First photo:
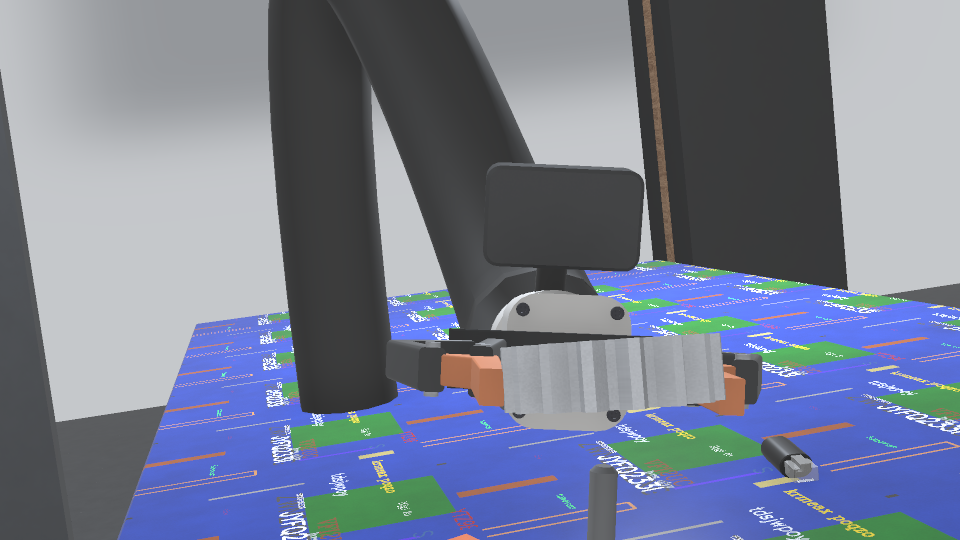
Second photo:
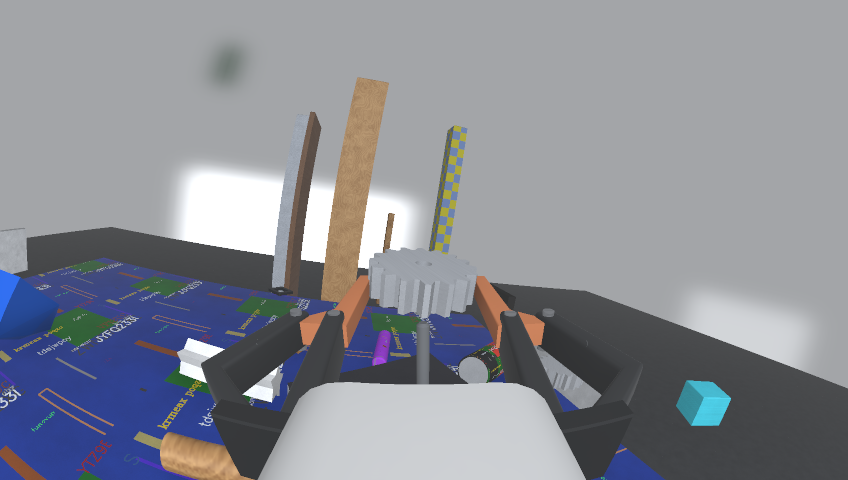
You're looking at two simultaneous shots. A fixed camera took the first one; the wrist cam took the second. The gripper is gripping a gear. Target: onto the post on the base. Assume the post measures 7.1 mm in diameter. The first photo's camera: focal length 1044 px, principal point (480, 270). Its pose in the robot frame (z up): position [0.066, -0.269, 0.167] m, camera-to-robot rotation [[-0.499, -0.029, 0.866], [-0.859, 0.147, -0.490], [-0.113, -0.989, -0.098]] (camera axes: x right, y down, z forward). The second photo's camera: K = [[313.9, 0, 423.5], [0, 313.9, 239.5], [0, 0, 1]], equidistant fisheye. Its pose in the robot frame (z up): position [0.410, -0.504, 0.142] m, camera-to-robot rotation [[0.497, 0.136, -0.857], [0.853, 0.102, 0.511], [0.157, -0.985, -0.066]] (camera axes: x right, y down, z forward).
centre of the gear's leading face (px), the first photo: (613, 405)
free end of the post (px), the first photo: (604, 465)
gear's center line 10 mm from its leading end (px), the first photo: (610, 365)
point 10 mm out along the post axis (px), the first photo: (605, 426)
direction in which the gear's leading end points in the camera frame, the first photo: [0.07, 0.99, -0.09]
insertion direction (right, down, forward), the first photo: [-0.04, 1.00, 0.01]
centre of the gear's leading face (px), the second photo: (420, 292)
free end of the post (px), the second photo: (423, 322)
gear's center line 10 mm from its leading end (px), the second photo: (422, 274)
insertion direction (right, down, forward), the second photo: [0.00, 0.99, 0.15]
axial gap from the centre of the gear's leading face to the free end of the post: 1.58 cm
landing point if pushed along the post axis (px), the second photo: (420, 320)
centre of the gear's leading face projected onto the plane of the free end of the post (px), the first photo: (611, 468)
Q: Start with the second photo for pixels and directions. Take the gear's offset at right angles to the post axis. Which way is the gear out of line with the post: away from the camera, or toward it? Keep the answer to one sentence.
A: It is out of line away from the camera.
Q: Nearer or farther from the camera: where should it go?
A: nearer
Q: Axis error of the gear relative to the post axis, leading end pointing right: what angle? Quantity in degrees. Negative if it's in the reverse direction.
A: -6
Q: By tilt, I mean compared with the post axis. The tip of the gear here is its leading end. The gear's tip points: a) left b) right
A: a
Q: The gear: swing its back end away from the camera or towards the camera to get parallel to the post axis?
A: away
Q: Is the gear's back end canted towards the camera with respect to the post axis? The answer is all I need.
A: yes
